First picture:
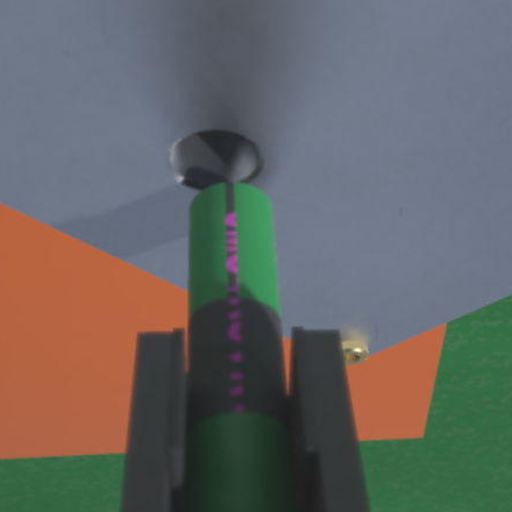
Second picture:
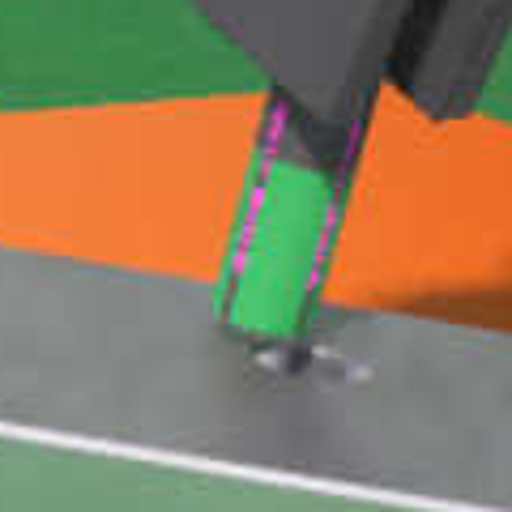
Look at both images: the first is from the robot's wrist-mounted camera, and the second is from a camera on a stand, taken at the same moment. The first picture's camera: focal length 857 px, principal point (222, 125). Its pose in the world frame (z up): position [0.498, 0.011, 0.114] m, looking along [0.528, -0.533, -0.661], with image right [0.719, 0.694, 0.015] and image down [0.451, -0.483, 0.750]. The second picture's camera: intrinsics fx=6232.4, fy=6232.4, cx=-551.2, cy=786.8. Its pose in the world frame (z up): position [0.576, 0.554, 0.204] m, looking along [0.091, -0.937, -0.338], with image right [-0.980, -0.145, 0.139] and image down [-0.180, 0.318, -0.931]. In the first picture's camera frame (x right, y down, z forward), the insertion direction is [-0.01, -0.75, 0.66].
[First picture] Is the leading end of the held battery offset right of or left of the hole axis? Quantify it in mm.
2 mm right
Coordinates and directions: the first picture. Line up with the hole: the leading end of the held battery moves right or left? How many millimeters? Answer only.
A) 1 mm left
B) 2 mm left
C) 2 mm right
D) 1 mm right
B
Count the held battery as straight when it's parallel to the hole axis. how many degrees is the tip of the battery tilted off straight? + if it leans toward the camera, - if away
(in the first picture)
-6.5°
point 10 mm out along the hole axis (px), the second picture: (329, 265)
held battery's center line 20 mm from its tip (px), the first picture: (235, 344)
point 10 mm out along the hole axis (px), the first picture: (215, 229)
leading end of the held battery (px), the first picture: (230, 208)
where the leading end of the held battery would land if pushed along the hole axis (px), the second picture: (255, 344)
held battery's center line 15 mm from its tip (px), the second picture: (299, 178)
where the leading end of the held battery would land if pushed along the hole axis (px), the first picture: (229, 191)
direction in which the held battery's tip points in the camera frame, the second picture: [-0.20, 0.88, 0.42]
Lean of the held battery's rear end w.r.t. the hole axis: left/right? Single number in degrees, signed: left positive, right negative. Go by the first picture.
-0.3
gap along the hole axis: 3 mm
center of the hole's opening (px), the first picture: (214, 162)
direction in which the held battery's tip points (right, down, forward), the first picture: [-0.02, -0.67, 0.74]
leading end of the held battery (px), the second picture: (260, 318)
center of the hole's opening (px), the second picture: (310, 362)
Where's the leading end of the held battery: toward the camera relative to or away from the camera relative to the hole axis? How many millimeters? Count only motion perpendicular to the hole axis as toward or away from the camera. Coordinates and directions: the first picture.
6 mm away
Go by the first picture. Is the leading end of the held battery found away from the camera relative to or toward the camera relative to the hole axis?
away
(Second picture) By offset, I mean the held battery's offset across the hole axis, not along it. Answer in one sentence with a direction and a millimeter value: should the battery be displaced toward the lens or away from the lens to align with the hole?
It should be displaced 3 mm toward the lens.
